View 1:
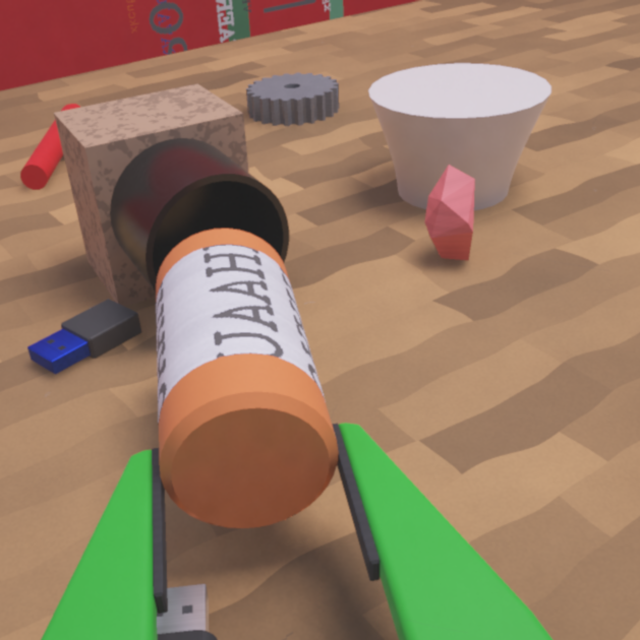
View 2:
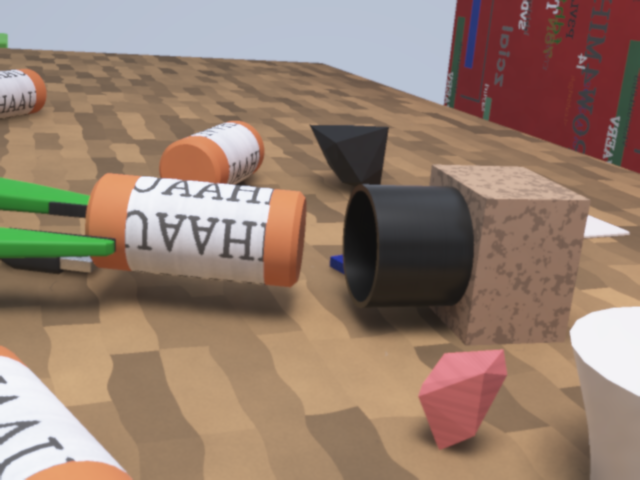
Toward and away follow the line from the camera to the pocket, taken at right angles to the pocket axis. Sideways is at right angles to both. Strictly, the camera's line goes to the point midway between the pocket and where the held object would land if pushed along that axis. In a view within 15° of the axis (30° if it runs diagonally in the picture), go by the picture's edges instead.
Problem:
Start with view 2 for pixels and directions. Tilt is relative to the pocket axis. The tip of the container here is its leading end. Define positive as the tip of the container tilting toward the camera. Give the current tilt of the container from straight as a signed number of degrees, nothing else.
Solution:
17.5

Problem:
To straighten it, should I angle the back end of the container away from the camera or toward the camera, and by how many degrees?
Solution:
Toward the camera, 17.5 degrees

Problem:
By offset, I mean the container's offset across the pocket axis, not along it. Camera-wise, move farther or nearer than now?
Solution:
Nearer

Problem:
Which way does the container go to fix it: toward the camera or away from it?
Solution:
Toward the camera, 6.8 mm.

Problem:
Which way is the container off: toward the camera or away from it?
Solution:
Away from the camera, 6.8 mm.

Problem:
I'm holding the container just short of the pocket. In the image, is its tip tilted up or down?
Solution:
Down

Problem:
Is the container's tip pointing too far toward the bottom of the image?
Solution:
Yes

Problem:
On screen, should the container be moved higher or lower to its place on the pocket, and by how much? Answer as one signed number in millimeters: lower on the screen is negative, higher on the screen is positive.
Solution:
-2.1 mm

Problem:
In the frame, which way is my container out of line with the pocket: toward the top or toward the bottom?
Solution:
top
